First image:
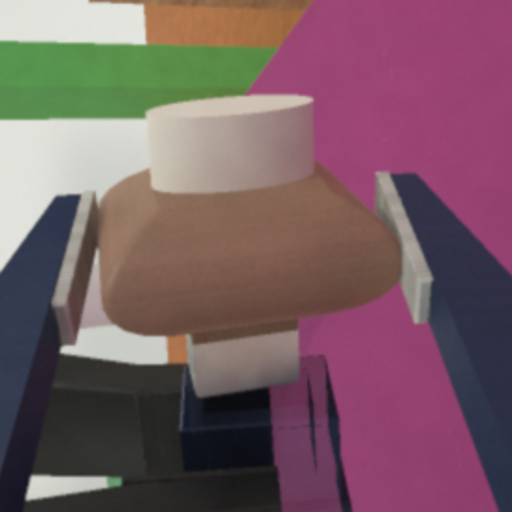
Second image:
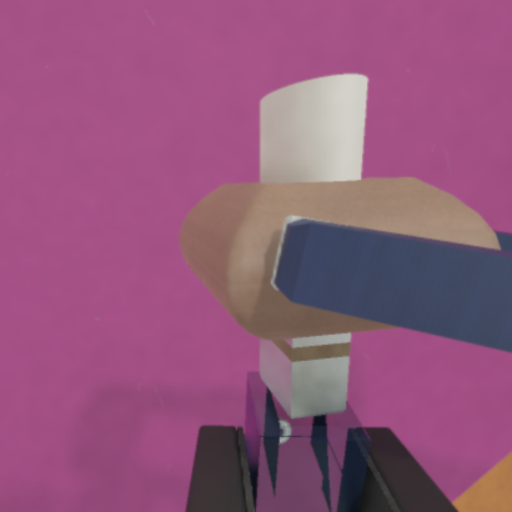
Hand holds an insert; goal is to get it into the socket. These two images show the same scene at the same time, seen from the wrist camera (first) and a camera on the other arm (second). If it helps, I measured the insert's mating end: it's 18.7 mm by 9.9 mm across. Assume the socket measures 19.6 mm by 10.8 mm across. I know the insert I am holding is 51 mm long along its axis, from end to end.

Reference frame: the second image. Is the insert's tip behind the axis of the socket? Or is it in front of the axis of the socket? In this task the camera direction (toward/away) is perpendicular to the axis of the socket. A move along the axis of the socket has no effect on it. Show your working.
The second image: leading end at x=298, y=393, socket at x=300, y=399
The first image: leading end at x=242, y=375, socket at x=256, y=389
Let g be the gap along the axis, d the offset away from the second image's camera, and s the offset to the right in the second image
s ≈ -0.5 mm
In the second image it looks 1.1 mm out along the axis: 0.89 g + 0.46 d = 1.1
In the first image it looks -2.4 mm across the axis (right is positive): 0.98 d - 0.22 s = -2.4
Solving: g = 2.6 mm, d = -2.6 mm
Final answer: in front
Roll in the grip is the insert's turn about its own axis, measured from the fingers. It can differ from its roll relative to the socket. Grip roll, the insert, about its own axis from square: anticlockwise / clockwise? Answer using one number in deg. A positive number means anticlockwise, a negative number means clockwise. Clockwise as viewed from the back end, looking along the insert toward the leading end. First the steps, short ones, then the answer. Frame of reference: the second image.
Across its leading end, its midline runs from x=274, y=396 to x=322, y=391
Square in the fingers, that would run from x=273, y=394 to x=323, y=392
So it's rolled about 10° anticlockwise
Final answer: 10
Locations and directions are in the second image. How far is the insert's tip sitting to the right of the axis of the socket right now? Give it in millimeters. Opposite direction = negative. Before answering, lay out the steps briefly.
Leading end at x=298, y=393, socket at x=300, y=399
Gap along the axis ≈ 2.5 mm
Pushed straight in, it lands at x=297, y=405
Its miss has a component of 2.7 px to the left
Scale that way ≈ 5.28 px/mm
Offset = 2.7 / 5.28 = 0.5 mm
Final answer: -0.5
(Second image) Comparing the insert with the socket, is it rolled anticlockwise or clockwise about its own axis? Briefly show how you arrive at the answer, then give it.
Across its leading end, its midline runs from x=274, y=396 to x=322, y=391
Matched to the socket, that would run from x=273, y=394 to x=323, y=393
So it's rolled about 10° anticlockwise
Final answer: anticlockwise
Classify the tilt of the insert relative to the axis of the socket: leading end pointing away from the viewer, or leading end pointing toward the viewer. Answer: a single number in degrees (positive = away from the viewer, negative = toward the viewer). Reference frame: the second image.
-1
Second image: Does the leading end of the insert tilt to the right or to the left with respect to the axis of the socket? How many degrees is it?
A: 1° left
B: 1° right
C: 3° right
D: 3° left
C
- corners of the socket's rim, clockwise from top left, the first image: x=203, y=375, x=306, y=367, x=313, y=404, x=202, y=413
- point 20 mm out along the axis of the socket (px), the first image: x=249, y=293
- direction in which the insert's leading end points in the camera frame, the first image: [0.04, 0.96, 0.28]
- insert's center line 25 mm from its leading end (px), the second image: x=302, y=261
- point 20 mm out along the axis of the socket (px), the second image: x=310, y=301
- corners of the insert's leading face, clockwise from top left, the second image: x=261, y=378, x=304, y=373, x=342, y=412, x=291, y=418
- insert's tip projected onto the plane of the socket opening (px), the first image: x=243, y=386
